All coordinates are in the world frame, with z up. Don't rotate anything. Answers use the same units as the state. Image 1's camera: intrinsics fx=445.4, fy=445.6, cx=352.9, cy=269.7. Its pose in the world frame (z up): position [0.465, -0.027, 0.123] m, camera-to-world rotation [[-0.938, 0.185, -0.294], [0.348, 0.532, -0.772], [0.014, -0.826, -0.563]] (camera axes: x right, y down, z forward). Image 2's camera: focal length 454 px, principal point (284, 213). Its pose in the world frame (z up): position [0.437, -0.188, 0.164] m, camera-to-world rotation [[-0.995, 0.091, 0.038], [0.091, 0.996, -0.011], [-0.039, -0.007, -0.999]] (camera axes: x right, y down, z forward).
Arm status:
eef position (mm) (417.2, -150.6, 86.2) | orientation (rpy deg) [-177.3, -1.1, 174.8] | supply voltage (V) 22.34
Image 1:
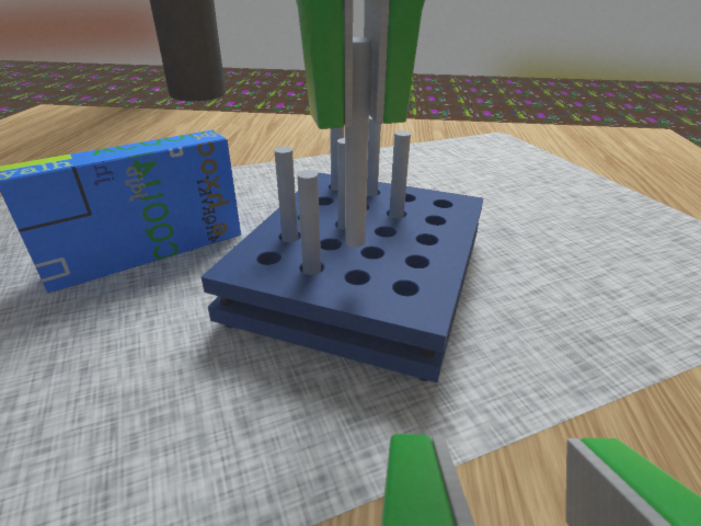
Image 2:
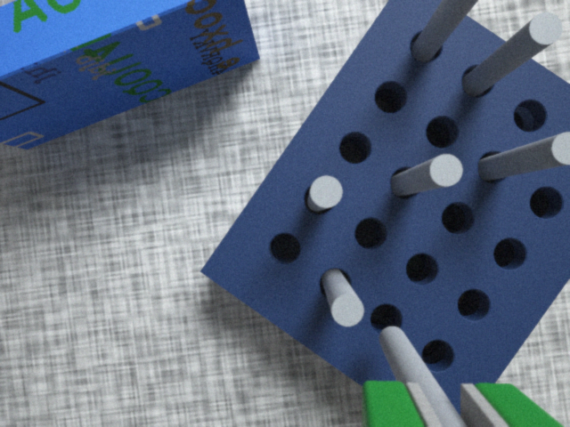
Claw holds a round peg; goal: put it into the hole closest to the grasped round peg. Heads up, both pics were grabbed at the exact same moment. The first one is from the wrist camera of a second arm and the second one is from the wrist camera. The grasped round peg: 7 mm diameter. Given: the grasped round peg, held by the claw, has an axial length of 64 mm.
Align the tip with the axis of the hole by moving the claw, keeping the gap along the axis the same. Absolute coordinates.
(415.6, -151.8, 86.2)
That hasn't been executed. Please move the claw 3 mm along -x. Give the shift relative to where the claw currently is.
(-3.0, 0.0, 0.0)
